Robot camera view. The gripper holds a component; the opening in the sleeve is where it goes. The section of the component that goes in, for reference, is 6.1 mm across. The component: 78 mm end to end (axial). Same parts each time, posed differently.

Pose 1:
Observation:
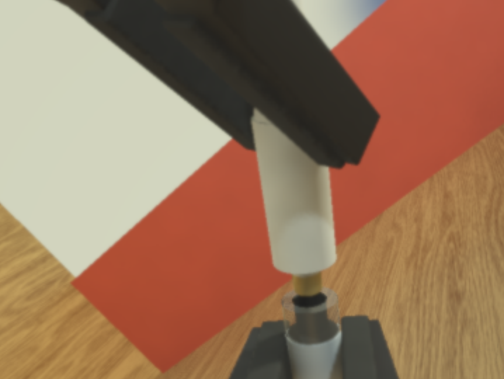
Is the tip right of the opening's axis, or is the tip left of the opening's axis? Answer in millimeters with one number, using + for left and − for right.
0.0
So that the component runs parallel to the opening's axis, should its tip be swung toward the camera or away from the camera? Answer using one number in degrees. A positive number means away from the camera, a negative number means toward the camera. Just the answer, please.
0
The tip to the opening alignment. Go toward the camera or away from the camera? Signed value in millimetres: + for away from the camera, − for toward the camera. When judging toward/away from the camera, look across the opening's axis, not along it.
0.0

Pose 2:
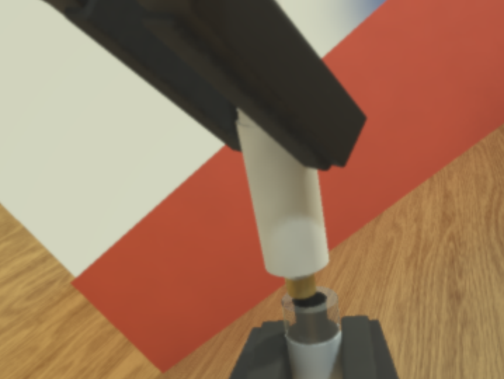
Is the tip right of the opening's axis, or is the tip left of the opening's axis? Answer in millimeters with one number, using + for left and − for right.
1.3
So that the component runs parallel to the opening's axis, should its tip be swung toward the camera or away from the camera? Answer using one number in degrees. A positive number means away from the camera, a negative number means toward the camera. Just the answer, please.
0
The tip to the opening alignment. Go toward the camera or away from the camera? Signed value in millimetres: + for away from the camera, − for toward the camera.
1.2

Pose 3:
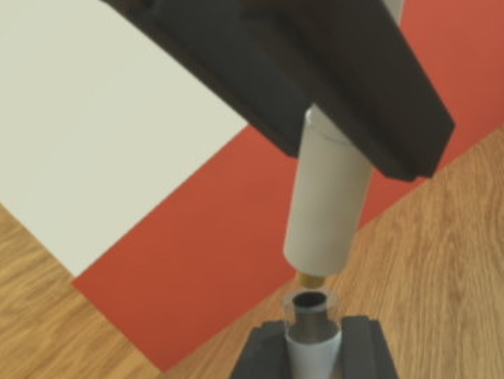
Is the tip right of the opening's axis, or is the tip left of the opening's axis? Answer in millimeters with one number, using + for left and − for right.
-0.7
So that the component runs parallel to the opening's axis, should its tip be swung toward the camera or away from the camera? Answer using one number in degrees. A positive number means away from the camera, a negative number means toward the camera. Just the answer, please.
-17
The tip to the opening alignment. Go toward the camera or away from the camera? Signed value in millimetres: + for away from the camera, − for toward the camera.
1.1

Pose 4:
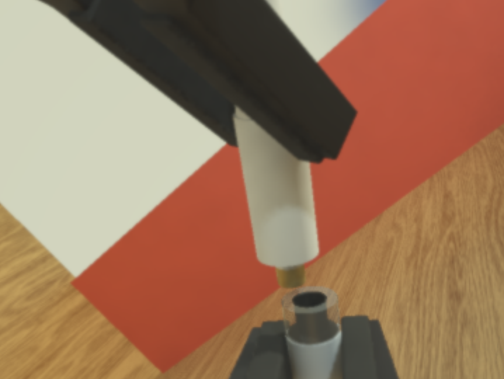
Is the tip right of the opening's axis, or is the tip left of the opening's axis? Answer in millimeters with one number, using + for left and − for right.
3.2
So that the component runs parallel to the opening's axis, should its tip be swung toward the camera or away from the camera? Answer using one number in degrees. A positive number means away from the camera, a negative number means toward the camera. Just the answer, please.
0
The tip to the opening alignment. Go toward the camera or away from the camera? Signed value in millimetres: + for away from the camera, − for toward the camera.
-4.4
